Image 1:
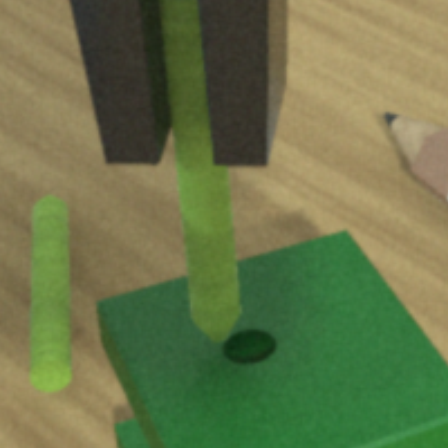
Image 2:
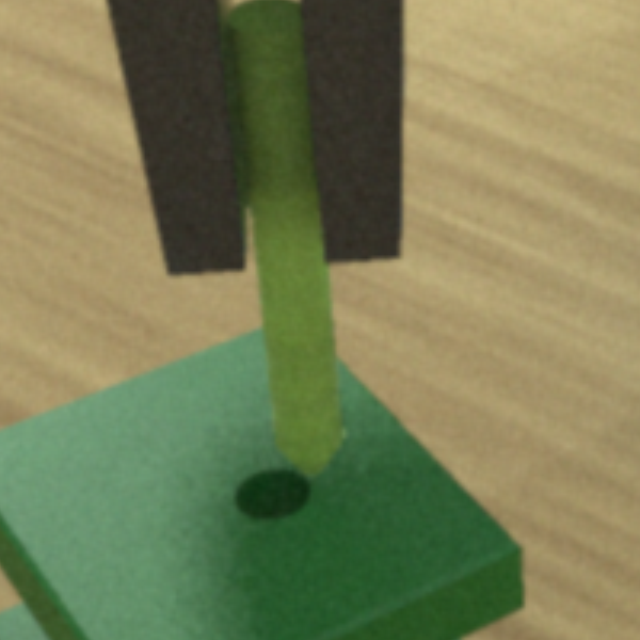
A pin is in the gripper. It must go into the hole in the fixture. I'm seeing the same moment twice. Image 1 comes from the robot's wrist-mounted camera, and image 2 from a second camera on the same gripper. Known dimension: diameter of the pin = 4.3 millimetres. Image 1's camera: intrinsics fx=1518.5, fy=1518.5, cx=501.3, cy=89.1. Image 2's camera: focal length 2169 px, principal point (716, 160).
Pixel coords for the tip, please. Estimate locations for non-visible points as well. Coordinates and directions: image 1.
(218, 336)

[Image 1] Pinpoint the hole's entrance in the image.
(249, 346)

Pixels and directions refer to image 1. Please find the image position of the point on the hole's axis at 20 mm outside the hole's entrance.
(233, 161)

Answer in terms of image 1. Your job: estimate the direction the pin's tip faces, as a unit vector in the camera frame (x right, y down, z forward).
[-0.01, 0.88, 0.47]

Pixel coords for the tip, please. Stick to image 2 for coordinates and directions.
(312, 466)

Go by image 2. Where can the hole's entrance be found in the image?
(272, 494)

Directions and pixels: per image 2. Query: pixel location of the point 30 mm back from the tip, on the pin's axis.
(273, 77)

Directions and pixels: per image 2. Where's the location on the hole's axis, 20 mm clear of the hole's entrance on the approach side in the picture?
(243, 241)

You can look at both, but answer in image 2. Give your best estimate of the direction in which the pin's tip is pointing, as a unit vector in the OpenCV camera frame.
[-0.03, 0.82, 0.58]

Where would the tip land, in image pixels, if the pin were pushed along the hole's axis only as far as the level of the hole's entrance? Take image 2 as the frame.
(314, 485)

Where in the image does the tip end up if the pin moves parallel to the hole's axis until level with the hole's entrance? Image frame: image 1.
(219, 350)

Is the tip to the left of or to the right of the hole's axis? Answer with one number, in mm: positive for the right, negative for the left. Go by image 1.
-3

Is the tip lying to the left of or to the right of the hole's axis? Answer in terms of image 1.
Left

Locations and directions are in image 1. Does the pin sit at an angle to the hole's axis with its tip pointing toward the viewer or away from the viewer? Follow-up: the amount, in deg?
Toward, 2°

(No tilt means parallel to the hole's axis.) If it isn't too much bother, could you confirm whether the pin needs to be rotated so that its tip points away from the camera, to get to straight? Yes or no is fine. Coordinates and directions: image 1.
Yes

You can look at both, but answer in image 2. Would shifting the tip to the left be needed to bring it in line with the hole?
Yes

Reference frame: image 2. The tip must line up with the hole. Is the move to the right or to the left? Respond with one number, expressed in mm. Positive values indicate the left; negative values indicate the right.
3
